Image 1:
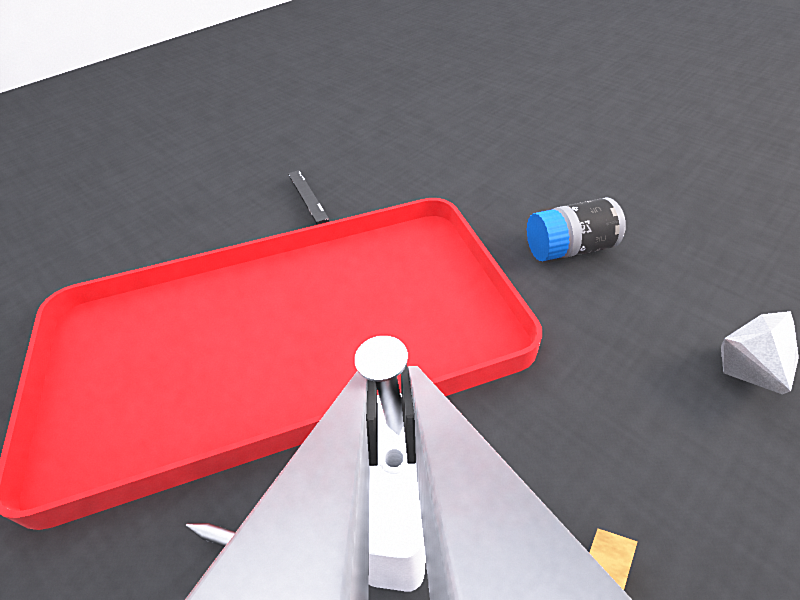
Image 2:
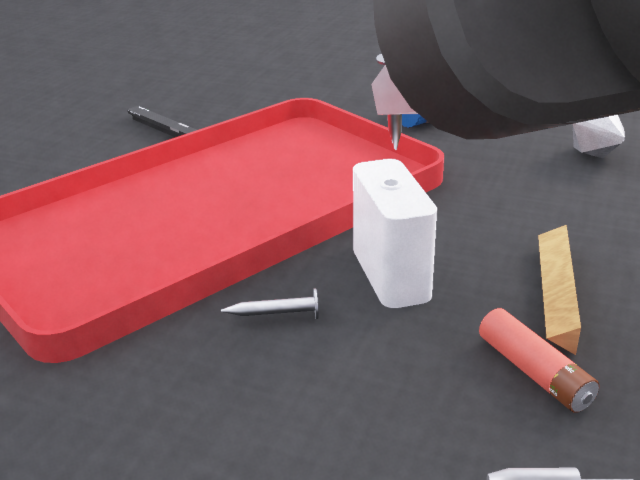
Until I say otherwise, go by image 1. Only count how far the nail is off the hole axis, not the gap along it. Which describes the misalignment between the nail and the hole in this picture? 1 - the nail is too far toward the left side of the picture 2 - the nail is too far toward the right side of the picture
2
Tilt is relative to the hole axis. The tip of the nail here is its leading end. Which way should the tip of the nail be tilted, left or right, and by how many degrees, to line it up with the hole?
Left, 3 degrees
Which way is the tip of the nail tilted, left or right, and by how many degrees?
Right, 3 degrees
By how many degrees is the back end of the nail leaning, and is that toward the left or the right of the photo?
3°, toward the left.
